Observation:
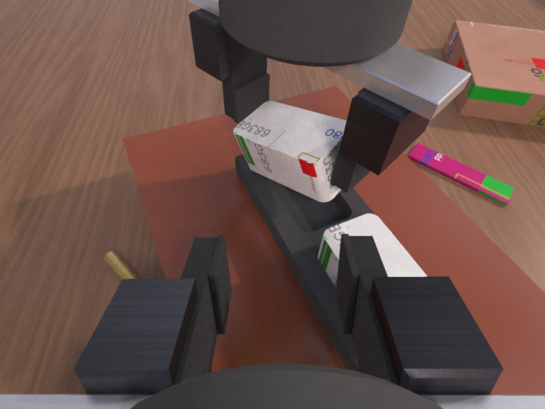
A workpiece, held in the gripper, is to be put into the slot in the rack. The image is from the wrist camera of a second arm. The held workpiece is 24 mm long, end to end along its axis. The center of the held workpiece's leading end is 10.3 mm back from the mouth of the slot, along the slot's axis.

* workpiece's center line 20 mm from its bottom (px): (290, 135)
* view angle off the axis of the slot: 43 degrees

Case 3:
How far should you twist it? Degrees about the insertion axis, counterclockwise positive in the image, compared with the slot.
-22

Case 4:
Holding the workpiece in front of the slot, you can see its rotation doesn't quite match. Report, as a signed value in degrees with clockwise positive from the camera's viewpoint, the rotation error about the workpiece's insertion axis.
-22 degrees
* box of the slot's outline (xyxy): [254, 144, 356, 235]
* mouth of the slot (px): (302, 184)
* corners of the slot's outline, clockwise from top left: (254, 158), (301, 144), (356, 214), (303, 235)
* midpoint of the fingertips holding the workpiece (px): (296, 140)

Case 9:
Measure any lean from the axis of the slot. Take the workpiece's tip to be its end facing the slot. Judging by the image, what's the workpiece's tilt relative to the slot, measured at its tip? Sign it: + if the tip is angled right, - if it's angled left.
19°

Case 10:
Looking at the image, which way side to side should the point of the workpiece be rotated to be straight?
Left
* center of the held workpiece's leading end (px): (300, 166)

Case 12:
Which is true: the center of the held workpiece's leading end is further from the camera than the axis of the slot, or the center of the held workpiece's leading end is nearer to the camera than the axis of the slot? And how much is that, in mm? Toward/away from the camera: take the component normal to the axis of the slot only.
further, 2.2 mm

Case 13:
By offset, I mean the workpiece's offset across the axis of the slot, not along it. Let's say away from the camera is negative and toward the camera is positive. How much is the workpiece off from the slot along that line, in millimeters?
-2.2 mm
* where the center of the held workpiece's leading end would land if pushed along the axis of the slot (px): (298, 181)
